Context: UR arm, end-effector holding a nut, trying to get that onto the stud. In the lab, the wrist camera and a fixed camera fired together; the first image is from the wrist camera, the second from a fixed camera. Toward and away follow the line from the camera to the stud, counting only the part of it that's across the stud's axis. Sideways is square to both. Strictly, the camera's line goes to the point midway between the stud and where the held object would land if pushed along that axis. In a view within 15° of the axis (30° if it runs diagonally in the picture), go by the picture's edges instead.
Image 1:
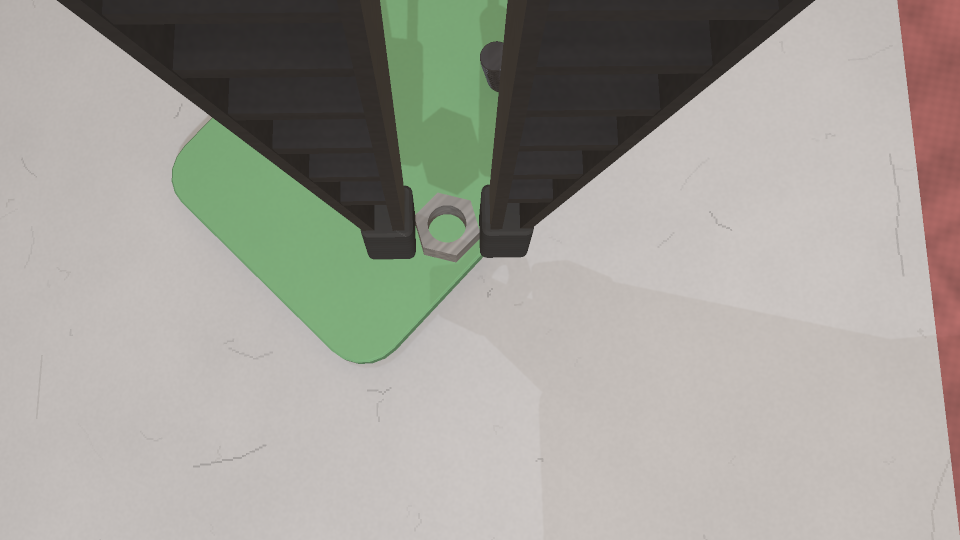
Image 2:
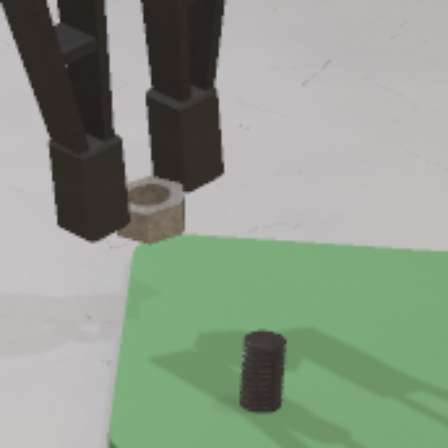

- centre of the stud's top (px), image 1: (495, 55)
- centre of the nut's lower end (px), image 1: (447, 232)
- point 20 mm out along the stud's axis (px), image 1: (477, 2)
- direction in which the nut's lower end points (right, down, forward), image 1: [-0.03, 0.24, 0.97]
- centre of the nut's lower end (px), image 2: (151, 225)
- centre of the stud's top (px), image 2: (265, 339)
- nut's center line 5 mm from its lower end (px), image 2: (148, 195)
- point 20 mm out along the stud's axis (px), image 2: (275, 203)
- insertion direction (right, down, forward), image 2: [-0.06, 0.89, 0.46]
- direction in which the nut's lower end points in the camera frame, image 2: [0.06, 0.82, 0.57]
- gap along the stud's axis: 3.2 mm
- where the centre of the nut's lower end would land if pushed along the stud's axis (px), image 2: (150, 246)
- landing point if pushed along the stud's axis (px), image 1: (450, 237)
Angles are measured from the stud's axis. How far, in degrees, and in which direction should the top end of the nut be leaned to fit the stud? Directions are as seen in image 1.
10° to the left
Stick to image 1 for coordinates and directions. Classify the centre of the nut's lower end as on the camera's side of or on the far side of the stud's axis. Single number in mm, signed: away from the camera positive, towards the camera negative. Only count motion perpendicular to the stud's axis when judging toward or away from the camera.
-26.8
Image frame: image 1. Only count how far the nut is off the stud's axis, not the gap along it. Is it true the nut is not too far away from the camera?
Yes
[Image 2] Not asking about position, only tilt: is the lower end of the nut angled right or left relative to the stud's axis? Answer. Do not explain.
right
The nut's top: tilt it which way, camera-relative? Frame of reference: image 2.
Away from the camera.
